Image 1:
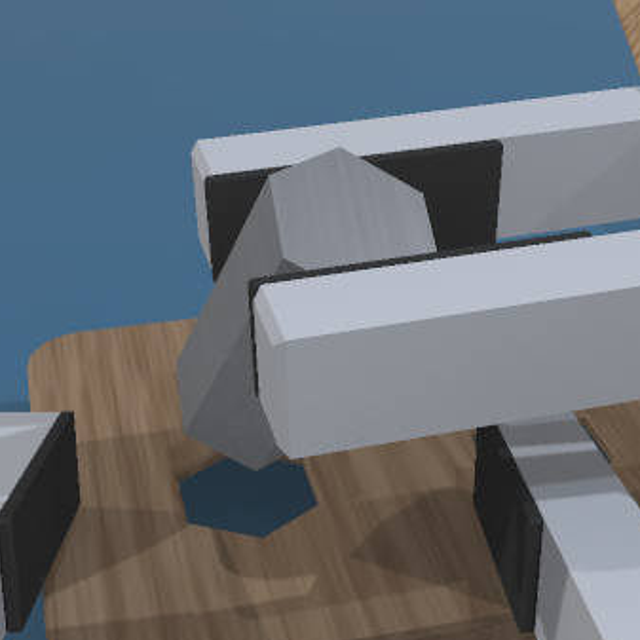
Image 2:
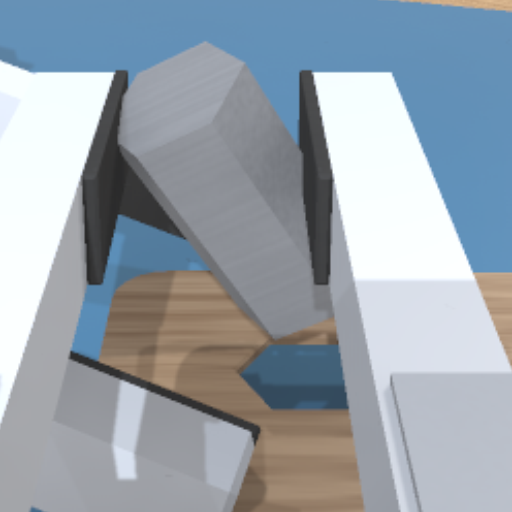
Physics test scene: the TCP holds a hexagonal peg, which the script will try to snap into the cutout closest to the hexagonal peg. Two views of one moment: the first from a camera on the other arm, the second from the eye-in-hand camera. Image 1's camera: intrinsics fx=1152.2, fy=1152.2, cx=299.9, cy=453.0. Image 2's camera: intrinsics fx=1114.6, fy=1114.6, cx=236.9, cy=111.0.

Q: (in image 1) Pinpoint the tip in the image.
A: [245, 400]
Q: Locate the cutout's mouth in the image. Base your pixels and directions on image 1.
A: [247, 487]
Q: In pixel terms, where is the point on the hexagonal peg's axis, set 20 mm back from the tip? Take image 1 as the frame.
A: [306, 303]
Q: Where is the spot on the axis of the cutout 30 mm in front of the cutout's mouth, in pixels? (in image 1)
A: [238, 266]
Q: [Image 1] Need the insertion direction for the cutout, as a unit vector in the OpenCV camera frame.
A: [0.01, 0.80, 0.60]
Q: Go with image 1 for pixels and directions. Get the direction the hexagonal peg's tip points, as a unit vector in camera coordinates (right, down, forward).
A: [-0.34, 0.45, 0.83]
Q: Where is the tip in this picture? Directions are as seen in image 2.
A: [301, 280]
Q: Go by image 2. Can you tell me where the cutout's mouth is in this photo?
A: [306, 369]
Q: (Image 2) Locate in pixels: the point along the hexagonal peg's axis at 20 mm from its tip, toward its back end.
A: [227, 175]
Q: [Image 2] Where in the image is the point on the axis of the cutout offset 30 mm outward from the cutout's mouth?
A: [312, 160]
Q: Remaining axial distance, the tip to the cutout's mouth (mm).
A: 13.4 mm
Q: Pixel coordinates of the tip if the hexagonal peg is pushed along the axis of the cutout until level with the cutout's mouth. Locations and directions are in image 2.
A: [299, 369]
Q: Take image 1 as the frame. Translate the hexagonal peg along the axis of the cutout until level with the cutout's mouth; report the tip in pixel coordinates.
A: [249, 491]
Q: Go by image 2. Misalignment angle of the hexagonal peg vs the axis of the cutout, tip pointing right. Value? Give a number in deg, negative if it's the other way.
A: +26.3
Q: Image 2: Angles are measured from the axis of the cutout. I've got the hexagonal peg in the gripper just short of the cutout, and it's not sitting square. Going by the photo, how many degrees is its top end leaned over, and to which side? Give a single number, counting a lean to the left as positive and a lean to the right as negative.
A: 26.3°
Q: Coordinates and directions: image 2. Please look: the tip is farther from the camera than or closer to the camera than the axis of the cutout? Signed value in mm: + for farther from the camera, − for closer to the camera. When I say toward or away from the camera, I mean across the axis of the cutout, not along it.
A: -0.1
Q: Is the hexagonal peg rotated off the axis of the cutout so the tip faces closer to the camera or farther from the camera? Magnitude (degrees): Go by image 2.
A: 18.1° farther
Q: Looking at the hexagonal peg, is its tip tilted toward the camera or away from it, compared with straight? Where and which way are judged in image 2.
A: away
